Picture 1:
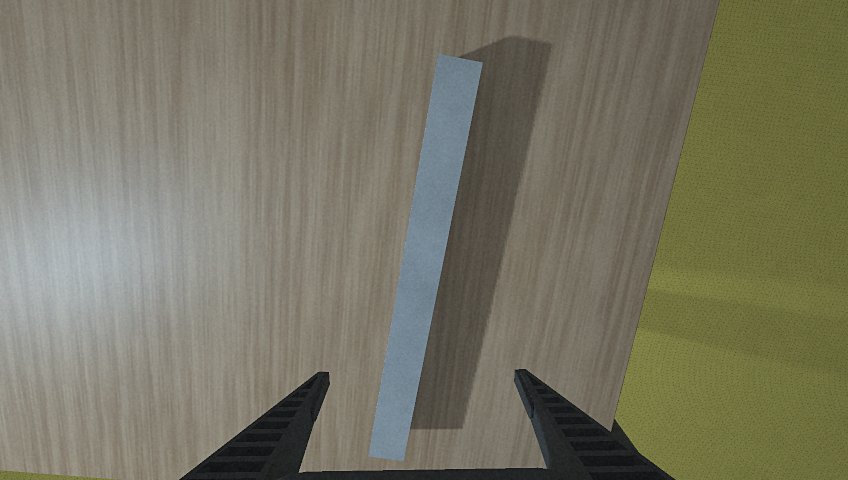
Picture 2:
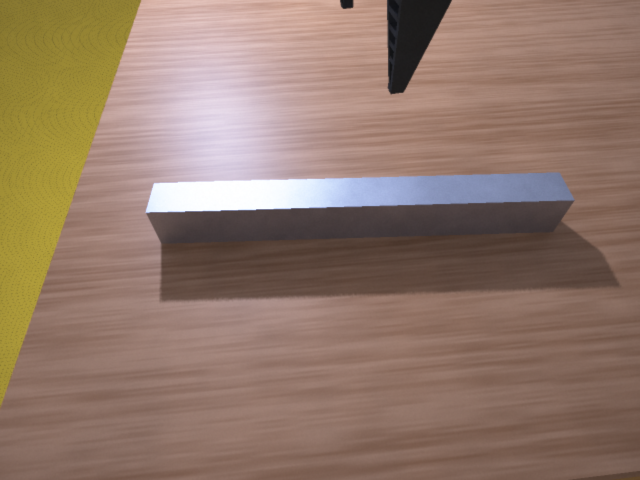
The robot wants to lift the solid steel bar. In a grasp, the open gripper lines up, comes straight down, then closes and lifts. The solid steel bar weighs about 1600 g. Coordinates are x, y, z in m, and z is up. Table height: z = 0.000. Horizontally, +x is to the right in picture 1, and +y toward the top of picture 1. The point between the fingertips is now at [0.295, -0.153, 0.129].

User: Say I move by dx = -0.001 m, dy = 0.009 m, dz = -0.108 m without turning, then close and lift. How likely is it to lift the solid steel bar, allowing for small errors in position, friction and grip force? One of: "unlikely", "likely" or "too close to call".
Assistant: too close to call

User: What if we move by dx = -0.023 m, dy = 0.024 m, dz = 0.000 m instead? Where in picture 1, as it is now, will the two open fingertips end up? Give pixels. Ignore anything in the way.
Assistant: [265, 320] and [456, 317]

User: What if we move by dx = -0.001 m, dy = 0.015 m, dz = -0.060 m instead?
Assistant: [352, 287] and [486, 285]

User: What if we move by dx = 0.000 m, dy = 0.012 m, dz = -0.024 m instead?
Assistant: [340, 321] and [502, 319]

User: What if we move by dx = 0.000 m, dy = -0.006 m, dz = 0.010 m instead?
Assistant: [324, 408] and [519, 406]

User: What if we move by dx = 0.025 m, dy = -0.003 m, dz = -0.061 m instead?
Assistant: [401, 316] and [532, 315]
